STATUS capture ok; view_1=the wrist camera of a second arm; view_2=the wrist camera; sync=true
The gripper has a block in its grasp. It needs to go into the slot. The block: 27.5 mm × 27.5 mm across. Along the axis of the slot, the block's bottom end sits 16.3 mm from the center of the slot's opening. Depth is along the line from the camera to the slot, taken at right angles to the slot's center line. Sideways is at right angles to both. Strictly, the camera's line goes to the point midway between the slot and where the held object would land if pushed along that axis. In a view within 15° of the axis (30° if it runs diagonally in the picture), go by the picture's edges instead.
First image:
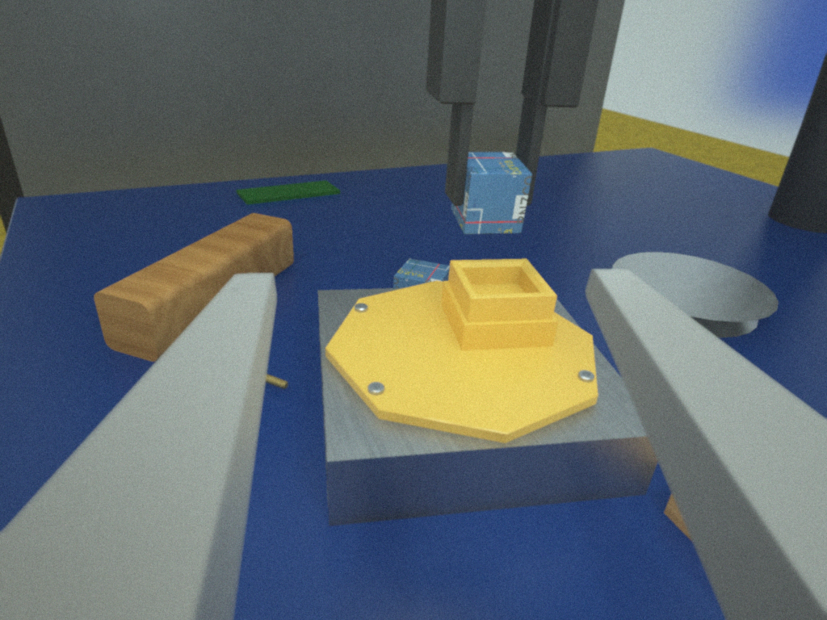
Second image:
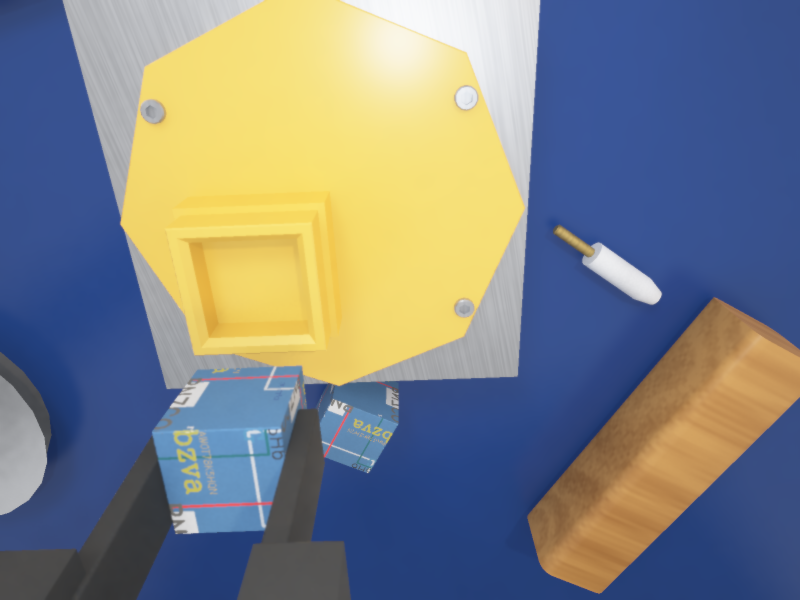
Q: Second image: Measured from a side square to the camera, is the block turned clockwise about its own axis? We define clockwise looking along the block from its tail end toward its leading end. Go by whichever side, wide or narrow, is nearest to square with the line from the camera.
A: no
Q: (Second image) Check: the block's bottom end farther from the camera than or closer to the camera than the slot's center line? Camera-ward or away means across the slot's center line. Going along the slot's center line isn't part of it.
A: farther
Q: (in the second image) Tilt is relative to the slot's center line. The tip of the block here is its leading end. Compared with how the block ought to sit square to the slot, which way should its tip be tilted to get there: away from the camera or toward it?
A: Toward it
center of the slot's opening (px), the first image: (501, 276)
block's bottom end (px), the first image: (484, 220)
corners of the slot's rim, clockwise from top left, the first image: (462, 263), (521, 262), (543, 290), (478, 292)
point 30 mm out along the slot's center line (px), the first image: (510, 213)
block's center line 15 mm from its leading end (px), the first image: (489, 191)
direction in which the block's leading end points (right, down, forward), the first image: [-0.06, 0.82, 0.57]
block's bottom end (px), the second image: (256, 412)
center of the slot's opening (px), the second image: (249, 293)
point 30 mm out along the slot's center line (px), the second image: (216, 348)
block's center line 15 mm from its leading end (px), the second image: (242, 445)
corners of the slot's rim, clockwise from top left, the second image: (185, 245), (295, 241), (308, 337), (206, 341)
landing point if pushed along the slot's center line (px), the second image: (269, 378)
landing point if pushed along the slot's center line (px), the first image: (481, 252)
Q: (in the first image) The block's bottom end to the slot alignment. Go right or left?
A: right
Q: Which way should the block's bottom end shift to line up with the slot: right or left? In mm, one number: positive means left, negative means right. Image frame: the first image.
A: -11
